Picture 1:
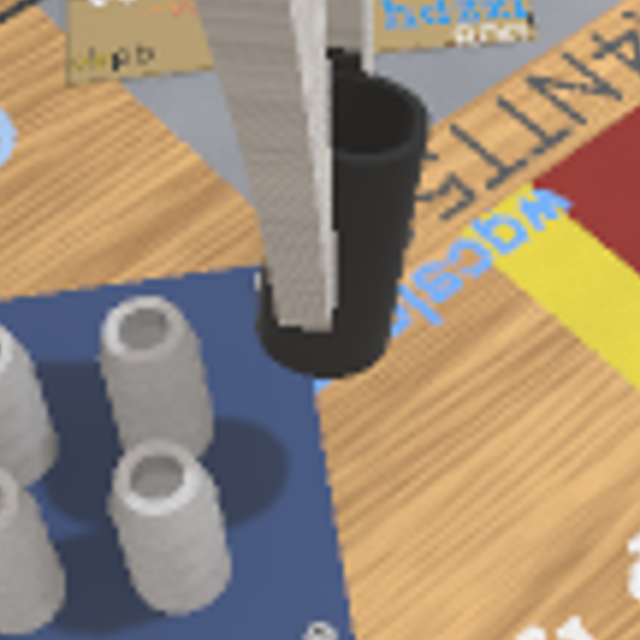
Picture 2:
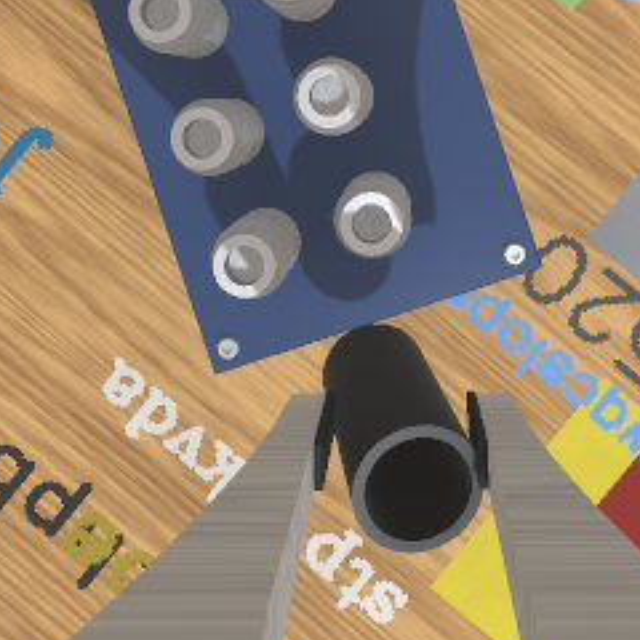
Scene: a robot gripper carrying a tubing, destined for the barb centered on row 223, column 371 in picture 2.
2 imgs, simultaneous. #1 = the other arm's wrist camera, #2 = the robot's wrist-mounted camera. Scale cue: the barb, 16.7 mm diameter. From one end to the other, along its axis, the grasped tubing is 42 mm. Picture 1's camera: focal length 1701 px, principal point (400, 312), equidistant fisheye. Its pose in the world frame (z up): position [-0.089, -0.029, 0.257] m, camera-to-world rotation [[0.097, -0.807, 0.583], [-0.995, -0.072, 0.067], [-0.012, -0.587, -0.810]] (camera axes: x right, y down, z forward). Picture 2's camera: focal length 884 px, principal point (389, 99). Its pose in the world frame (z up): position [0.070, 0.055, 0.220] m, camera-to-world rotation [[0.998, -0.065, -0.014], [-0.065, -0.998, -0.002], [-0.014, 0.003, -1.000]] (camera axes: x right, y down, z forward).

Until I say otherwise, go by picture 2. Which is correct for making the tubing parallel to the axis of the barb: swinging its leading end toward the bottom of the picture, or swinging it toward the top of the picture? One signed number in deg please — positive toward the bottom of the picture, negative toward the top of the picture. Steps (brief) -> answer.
Leading end at (373, 373)
30 mm back along its center line: (403, 449)
If it were straight, that would be at (368, 429)
The difference has a component of 21.6 px toward the bottom of the picture
At about 5.96 px/mm, that's 21.6 / 5.96 = 3.6 mm
Its tail end leans asin(3.6 / 30) = 7° that way, so its leading end points toward the top of the picture
Answer: 7

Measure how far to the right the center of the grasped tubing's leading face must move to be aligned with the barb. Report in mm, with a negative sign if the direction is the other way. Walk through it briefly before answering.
Leading end at (373, 373), barb at (371, 223)
Gap along the axis ≈ 4.8 mm
Pushed straight on, it lands at (374, 365)
Its miss has a component of 3.1 px to the right
Scale that way ≈ 4.84 px/mm
Offset = 3.1 / 4.84 = 0.6 mm
Answer: -0.6

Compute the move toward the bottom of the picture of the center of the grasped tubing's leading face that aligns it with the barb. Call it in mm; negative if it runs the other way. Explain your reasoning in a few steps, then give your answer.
Leading end at (373, 373), barb at (371, 223)
Gap along the axis ≈ 4.8 mm
Pushed straight on, it lands at (374, 365)
Its miss has a component of 141.9 px toward the bottom of the picture
Scale that way ≈ 4.84 px/mm
Offset = 141.9 / 4.84 = 29.3 mm
Answer: -29.3

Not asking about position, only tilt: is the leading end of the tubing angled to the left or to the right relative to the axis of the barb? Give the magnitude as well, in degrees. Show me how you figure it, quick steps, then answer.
Leading end at (373, 373)
30 mm back along its center line: (403, 449)
If it were straight, that would be at (368, 429)
The difference has a component of 34.9 px to the right
At about 5.96 px/mm, that's 34.9 / 5.96 = 5.9 mm
Its tail end leans asin(5.9 / 30) = 11° that way, so its leading end points to the left
Answer: left, 11°
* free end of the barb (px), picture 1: (143, 328)
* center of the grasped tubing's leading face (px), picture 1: (322, 331)
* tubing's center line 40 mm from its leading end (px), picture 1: (353, 128)
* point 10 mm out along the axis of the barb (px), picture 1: (134, 291)
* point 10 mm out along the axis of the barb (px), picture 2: (369, 231)
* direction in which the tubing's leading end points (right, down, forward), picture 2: [-0.18, -0.12, 0.98]
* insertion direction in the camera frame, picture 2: [0.01, 0.00, 1.00]
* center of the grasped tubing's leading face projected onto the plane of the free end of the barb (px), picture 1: (324, 348)
